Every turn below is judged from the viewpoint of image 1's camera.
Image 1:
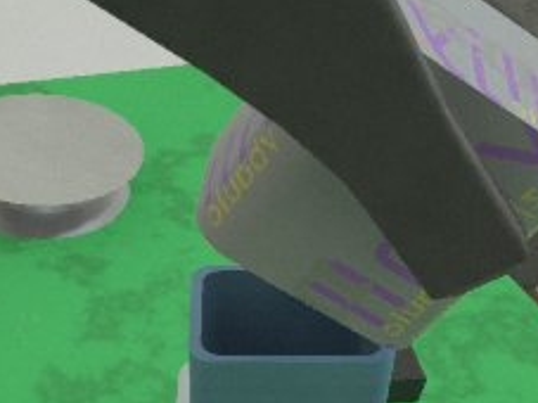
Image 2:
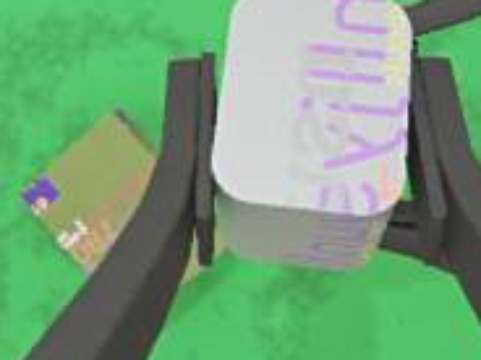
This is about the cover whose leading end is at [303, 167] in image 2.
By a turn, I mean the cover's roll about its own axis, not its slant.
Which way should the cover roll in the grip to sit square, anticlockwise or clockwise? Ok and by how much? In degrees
anticlockwise, 7.2°
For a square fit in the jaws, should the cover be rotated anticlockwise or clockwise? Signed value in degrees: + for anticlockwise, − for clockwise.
7.2
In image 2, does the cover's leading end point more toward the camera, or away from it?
away
